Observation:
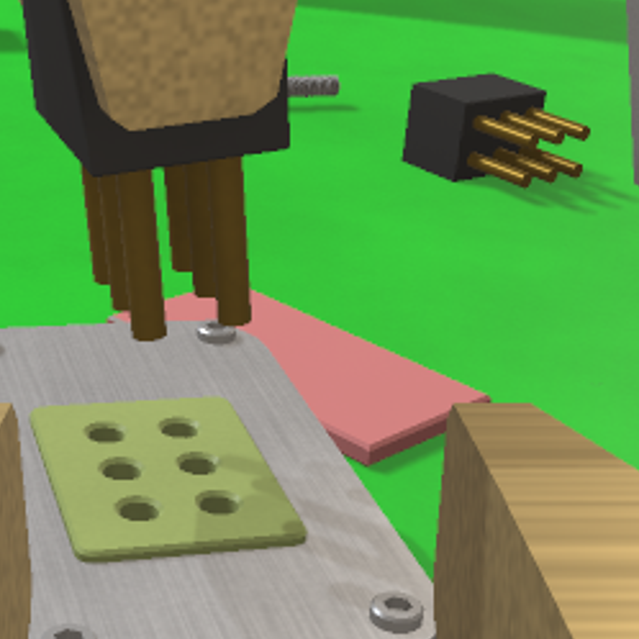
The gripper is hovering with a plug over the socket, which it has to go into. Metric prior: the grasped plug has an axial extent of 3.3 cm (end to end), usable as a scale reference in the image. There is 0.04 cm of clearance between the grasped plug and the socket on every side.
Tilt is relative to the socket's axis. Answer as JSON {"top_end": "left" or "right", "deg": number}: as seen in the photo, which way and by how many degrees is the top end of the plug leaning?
{"top_end": "left", "deg": 8}
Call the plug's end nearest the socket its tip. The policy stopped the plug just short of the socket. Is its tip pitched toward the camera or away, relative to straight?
Its tip is pitched toward the camera.
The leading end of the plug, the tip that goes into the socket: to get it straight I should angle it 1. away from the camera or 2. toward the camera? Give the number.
1
